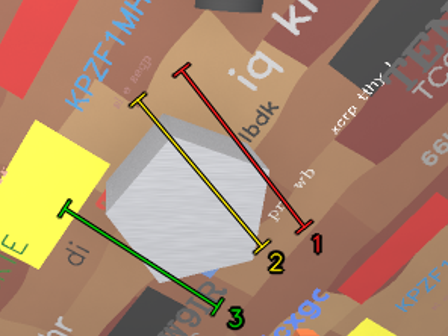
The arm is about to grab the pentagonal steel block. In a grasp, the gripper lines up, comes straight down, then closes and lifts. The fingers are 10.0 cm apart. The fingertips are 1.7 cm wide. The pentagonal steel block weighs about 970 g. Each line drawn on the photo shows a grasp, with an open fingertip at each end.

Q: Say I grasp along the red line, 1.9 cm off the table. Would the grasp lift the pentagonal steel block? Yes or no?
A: No
